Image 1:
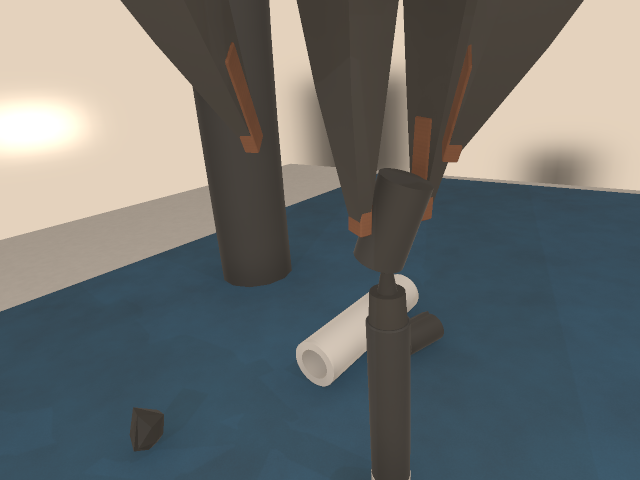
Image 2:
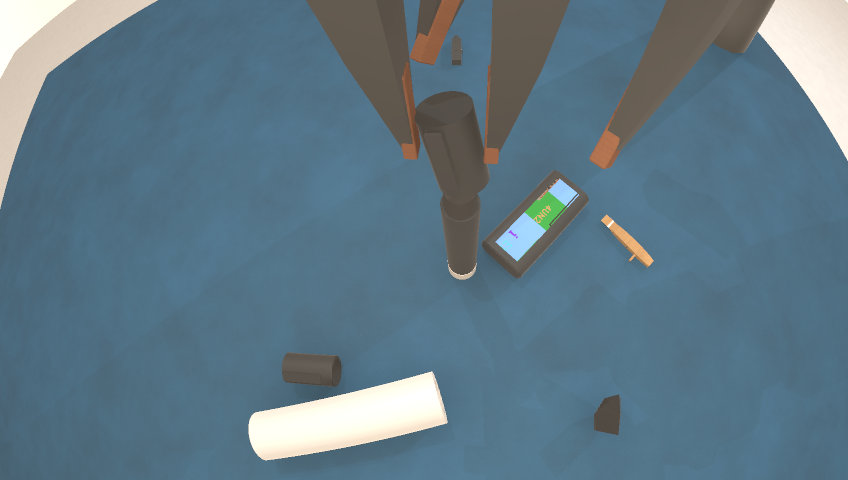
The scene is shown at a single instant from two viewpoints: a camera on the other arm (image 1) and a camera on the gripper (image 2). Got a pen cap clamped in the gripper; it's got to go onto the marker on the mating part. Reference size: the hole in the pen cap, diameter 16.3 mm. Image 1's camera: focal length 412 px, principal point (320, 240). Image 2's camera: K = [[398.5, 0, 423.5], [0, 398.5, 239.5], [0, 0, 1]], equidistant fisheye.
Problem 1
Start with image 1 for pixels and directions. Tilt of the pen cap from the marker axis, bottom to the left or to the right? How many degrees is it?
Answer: 18° left
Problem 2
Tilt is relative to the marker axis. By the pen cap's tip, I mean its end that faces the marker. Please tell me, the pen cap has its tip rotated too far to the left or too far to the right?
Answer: Too far to the left.
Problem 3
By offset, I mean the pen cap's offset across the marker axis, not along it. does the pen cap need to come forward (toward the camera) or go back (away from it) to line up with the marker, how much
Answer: forward, 1.0 mm
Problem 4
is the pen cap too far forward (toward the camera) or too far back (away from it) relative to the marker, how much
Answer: too far back, 1.0 mm
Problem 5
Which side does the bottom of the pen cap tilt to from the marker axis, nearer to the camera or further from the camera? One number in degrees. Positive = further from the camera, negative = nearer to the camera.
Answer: 5
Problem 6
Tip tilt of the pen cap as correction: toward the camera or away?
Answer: As correction, the tip should be tilted 5° toward the camera.
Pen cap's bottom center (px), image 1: (378, 259)
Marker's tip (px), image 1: (386, 270)
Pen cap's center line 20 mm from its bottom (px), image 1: (394, 213)
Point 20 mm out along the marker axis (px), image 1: (385, 222)
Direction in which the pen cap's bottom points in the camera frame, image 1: [-0.23, 0.87, 0.45]
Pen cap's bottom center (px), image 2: (463, 179)
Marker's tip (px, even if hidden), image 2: (459, 178)
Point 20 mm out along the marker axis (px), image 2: (458, 150)
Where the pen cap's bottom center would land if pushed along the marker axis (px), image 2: (464, 184)
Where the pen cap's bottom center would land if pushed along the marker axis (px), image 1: (378, 269)
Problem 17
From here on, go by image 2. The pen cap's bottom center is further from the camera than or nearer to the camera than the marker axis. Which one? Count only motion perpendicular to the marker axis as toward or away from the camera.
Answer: Nearer
